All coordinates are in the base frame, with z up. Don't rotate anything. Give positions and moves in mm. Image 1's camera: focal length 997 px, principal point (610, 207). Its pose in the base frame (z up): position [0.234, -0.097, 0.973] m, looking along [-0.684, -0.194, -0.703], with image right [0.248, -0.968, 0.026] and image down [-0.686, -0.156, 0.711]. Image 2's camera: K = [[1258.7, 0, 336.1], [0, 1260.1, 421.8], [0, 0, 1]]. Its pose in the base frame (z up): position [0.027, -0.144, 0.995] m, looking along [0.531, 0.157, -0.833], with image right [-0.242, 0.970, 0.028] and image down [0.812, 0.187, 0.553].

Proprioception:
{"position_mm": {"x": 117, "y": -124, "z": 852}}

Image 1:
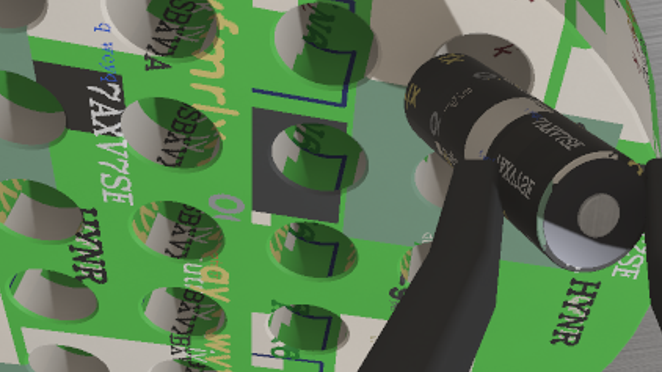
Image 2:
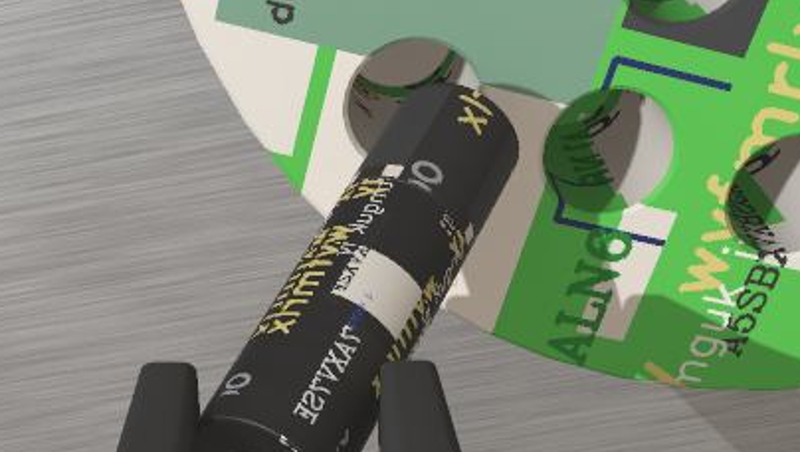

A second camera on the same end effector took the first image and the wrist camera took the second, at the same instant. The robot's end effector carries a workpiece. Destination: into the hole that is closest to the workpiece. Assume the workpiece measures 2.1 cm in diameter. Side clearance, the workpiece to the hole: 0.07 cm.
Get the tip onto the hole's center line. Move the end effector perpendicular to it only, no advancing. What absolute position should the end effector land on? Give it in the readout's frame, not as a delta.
{"x": 117, "y": -130, "z": 852}
